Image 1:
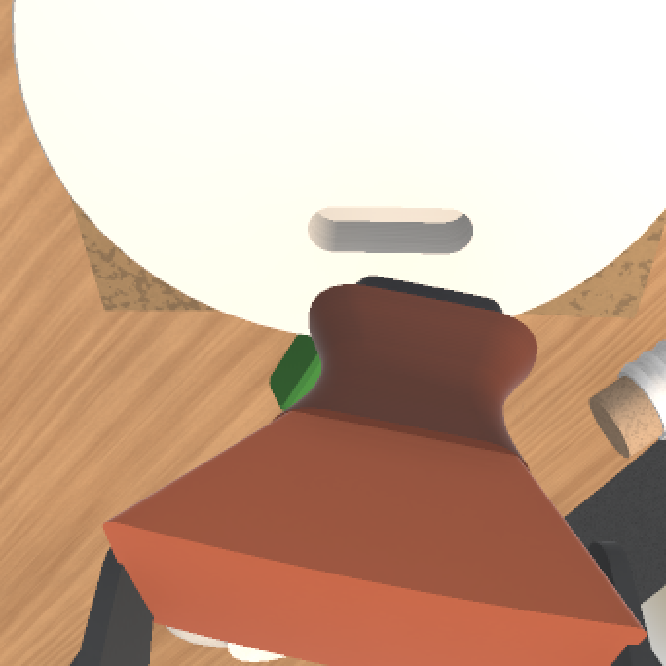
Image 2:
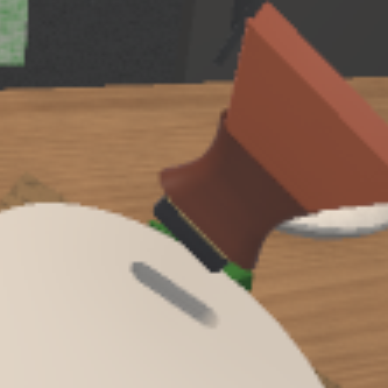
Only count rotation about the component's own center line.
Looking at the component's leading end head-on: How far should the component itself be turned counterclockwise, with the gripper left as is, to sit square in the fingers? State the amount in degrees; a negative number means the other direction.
-5
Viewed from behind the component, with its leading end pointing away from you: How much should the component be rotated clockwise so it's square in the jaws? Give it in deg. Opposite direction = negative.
-5
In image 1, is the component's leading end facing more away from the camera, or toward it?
away
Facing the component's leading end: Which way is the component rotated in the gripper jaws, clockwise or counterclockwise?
counterclockwise
